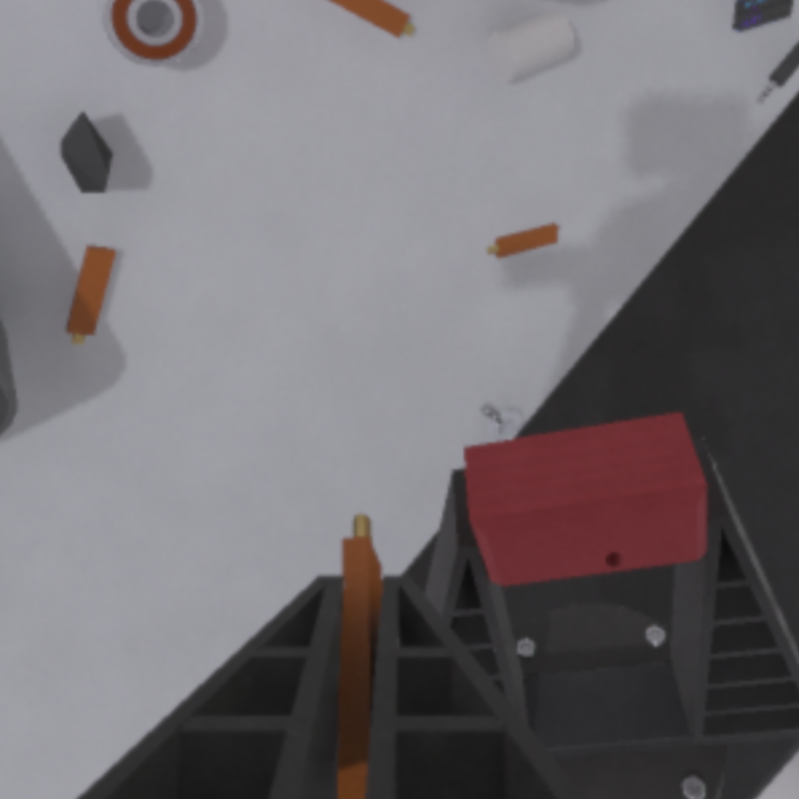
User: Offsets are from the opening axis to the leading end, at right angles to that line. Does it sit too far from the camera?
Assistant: No.
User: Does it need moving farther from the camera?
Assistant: Yes.
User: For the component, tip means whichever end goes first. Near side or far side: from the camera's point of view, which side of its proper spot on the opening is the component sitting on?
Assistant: Near side
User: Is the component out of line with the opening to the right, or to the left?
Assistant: left
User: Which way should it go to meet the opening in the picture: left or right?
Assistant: Right
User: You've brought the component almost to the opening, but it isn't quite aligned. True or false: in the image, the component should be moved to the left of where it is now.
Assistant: False
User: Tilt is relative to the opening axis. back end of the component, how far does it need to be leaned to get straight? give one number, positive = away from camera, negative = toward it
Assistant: -3°
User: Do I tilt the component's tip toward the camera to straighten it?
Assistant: No.
